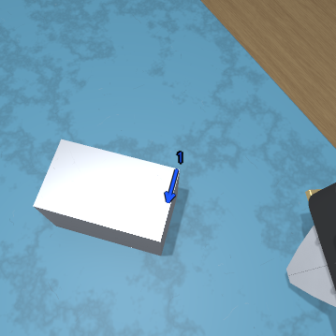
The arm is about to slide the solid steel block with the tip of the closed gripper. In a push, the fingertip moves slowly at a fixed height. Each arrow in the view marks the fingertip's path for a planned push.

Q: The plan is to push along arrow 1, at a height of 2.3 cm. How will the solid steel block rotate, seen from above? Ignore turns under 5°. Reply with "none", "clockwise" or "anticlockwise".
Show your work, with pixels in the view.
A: The push goes from (176, 170) to (168, 201).
In the view, it goes mostly down.
The center of mass is at (113, 200). Projected to the push's height, it's at (115, 204).
The push's line passes right of the center of mass.
Pushing down, right of the center of mass, turns it clockwise.
Answer: clockwise
